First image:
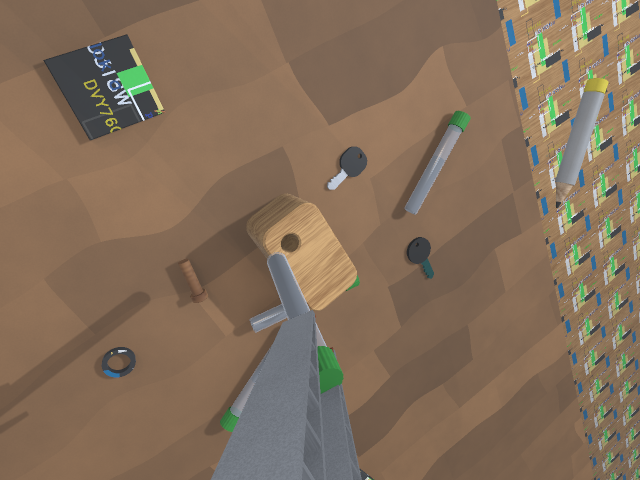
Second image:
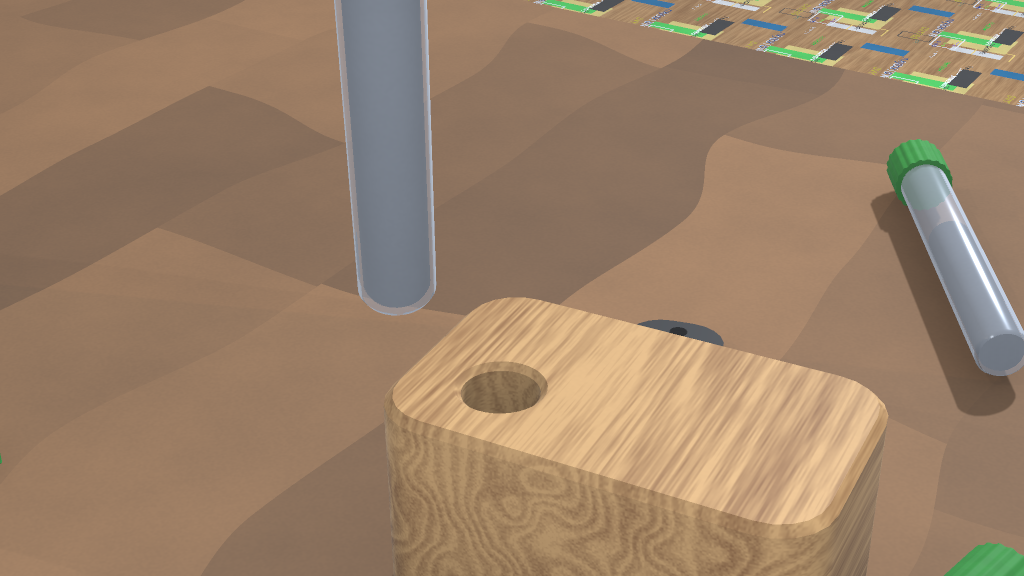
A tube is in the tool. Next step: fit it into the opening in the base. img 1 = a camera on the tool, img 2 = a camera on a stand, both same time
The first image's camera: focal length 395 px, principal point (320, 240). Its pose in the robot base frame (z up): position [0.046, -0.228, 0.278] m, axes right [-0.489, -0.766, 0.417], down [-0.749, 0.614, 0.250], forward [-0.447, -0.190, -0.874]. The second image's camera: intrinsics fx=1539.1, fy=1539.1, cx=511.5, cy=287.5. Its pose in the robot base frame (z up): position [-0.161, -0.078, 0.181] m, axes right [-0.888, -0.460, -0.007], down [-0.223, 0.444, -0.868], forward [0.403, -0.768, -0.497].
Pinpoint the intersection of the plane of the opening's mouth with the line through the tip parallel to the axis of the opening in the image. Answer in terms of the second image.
(404, 423)
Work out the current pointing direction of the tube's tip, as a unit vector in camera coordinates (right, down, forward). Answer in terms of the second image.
[-0.01, 0.72, 0.70]
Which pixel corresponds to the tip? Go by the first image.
(276, 259)
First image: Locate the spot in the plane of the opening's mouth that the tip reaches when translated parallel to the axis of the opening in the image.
(264, 248)
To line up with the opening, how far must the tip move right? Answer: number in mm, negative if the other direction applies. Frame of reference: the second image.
+15.5
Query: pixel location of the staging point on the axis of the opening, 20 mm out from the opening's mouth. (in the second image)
(499, 278)
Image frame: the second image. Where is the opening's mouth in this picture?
(500, 386)
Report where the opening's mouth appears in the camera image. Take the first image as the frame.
(290, 243)
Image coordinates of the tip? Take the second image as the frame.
(397, 290)
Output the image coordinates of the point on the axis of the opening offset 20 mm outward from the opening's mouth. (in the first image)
(302, 252)
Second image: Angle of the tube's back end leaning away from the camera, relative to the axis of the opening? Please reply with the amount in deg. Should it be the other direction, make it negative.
-15
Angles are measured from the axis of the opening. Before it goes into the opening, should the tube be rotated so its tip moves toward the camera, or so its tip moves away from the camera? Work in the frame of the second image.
It should be rotated so its tip moves toward the camera.
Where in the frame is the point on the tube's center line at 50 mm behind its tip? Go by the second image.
(380, 5)
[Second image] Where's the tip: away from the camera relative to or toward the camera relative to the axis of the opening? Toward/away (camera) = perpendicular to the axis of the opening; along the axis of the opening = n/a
toward
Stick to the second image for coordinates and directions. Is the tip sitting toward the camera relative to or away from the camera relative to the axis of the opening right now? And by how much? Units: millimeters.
toward, 9.3 mm
